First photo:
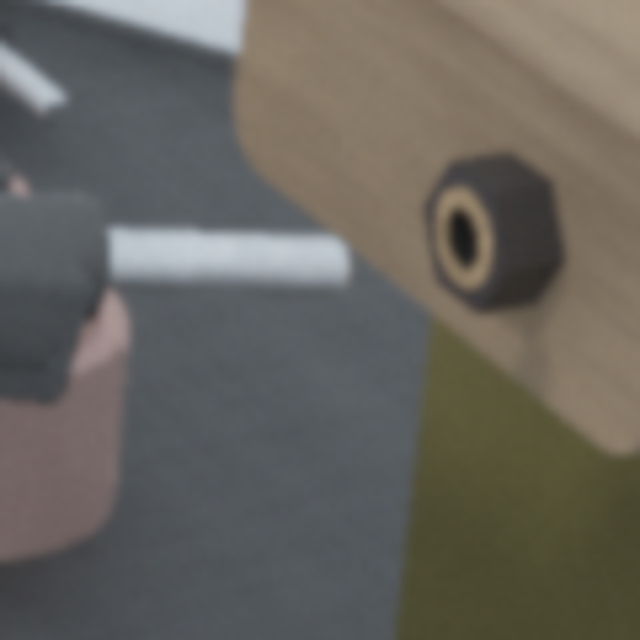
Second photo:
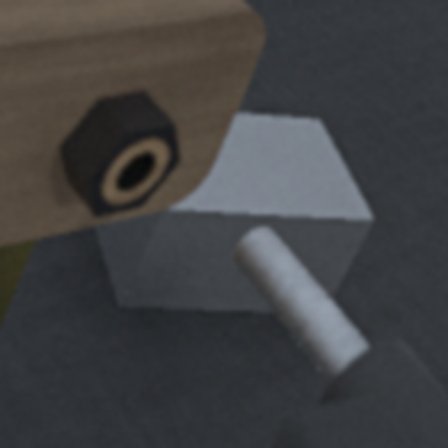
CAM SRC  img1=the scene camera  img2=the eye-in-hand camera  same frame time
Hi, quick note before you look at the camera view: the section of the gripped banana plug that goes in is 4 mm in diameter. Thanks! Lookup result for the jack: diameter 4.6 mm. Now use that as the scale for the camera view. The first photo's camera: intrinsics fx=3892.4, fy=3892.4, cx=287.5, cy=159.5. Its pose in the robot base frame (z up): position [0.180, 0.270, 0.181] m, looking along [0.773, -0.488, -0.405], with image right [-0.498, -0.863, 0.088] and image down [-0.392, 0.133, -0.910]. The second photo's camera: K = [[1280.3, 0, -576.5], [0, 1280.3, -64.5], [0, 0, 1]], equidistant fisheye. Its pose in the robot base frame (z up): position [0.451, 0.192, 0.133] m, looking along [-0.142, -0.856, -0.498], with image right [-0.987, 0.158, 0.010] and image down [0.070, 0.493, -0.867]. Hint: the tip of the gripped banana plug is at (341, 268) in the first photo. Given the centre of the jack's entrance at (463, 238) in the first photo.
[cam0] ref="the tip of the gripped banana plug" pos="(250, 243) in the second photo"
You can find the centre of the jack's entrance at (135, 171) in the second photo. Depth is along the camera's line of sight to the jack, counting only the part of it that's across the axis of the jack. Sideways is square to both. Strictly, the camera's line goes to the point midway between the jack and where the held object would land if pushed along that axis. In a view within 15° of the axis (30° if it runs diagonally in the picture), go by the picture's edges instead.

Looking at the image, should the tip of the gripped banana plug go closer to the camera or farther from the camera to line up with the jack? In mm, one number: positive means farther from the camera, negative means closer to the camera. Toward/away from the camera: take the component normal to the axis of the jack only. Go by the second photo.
-1.9
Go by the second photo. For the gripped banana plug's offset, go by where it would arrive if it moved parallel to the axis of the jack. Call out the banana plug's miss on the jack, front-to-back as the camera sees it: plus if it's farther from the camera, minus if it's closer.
+1.9 mm
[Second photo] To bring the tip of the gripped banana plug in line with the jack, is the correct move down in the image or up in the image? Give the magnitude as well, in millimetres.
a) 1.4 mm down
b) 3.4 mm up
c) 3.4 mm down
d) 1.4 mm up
c
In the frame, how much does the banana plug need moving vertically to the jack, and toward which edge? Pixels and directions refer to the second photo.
3.4 mm, toward the bottom edge
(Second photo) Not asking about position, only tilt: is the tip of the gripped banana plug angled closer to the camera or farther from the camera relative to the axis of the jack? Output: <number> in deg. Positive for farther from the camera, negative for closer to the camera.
11
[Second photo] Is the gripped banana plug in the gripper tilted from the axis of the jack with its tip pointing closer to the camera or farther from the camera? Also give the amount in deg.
11° farther
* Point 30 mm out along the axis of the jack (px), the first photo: (75, 304)
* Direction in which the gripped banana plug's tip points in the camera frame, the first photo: [0.91, 0.04, 0.41]
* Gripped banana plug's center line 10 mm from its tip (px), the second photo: (312, 318)
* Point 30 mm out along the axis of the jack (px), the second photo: (338, 423)
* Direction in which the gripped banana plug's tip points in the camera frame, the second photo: [0.00, -0.39, 0.92]
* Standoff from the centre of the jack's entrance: 12.1 mm
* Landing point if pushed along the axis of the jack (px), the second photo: (172, 153)
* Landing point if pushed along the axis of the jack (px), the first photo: (494, 242)
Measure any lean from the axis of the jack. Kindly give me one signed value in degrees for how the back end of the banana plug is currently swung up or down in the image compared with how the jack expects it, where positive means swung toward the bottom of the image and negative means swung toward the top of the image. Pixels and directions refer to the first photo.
-11°
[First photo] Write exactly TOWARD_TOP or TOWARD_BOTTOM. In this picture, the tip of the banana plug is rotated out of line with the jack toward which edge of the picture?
TOWARD_BOTTOM
